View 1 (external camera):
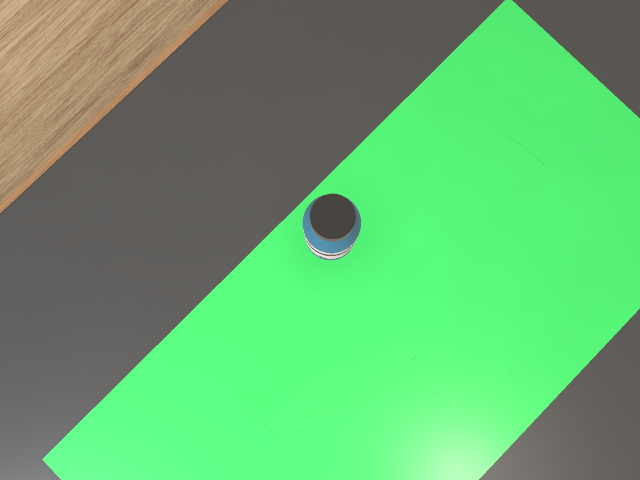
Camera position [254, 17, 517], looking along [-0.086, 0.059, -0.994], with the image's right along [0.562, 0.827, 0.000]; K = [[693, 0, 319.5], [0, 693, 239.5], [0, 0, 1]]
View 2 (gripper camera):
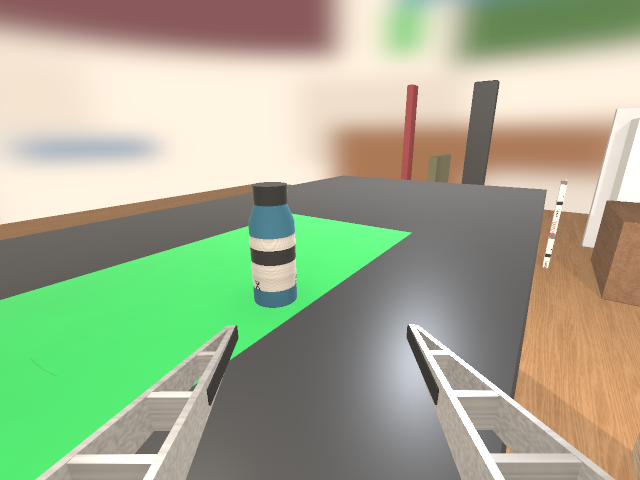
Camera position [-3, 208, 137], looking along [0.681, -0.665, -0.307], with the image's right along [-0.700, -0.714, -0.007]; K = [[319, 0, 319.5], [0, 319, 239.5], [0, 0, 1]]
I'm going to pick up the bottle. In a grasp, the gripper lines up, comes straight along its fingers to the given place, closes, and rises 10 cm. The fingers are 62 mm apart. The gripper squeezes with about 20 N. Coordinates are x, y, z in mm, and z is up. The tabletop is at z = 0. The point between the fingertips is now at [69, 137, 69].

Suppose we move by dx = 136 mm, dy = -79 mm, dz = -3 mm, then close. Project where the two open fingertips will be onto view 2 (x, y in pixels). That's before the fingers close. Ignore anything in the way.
[235, 228] and [310, 227]

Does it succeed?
Yes.
